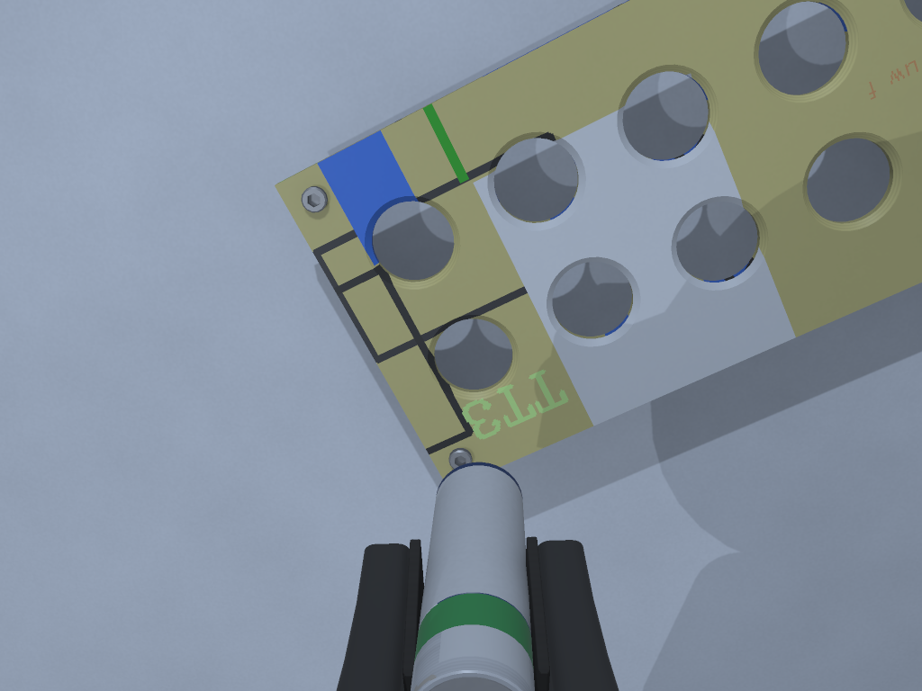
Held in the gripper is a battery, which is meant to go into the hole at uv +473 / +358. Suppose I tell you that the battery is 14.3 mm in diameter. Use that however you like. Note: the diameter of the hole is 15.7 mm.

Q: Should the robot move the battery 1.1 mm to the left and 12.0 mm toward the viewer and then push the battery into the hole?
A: Yes. It's already straight, so go ahead.
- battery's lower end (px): [479, 500]
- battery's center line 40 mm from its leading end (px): [473, 664]
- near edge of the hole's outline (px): [473, 320]
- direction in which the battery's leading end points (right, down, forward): [0.03, -0.32, 0.95]
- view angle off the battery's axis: 29.2 deg
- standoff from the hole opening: 34.2 mm
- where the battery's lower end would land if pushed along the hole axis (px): [478, 413]
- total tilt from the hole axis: 1.6 deg
